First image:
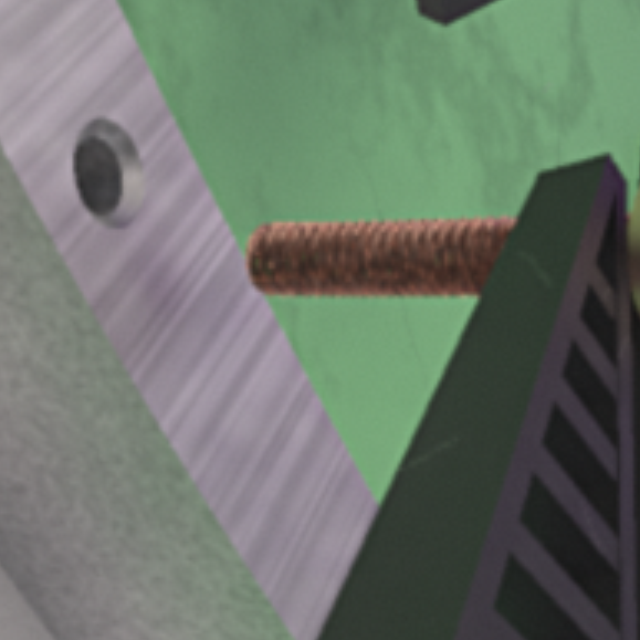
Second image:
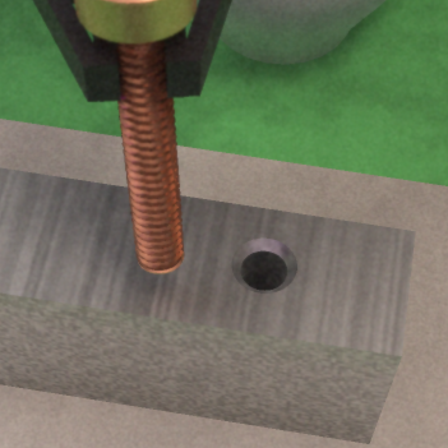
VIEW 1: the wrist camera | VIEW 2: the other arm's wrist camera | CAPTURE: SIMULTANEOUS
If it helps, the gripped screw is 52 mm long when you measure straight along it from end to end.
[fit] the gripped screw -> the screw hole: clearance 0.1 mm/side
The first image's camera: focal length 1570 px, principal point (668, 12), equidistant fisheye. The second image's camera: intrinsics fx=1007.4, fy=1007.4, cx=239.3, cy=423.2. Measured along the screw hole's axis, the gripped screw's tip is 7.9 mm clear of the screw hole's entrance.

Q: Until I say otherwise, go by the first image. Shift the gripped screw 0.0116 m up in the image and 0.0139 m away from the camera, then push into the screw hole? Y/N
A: No. That move goes the wrong way. Swing the gripped screw's rear end 7 deg up in the image and 6 deg away from the camera, pivoting on its tip. Move the gripped screw 0.0116 m up in the image and 0.0139 m toward the camera. Then guide it straight in.
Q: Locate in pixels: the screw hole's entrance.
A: (109, 173)
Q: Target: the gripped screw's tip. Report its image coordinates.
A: (266, 259)
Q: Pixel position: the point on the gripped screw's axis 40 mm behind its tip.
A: (603, 254)
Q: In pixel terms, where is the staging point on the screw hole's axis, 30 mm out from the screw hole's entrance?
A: (358, 123)
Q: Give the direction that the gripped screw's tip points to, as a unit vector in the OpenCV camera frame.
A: [-0.91, 0.09, 0.40]
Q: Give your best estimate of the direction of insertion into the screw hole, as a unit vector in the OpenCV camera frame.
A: [-0.93, 0.20, 0.30]
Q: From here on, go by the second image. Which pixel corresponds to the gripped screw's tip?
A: (160, 257)
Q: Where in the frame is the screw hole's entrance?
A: (264, 265)
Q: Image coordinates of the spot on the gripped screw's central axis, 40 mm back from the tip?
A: (140, 47)
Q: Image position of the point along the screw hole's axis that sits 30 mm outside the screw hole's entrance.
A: (275, 150)
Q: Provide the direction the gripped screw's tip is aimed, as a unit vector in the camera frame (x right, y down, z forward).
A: [0.00, 0.55, 0.84]
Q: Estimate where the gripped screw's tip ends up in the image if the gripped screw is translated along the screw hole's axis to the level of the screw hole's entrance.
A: (162, 283)
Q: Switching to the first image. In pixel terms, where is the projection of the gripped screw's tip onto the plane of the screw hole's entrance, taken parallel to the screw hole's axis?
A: (207, 268)
